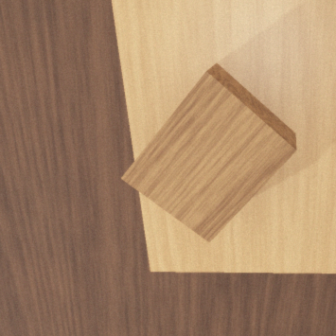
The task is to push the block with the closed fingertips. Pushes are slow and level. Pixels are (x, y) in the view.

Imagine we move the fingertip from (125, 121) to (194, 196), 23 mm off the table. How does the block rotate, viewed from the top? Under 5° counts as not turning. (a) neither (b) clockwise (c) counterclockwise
c
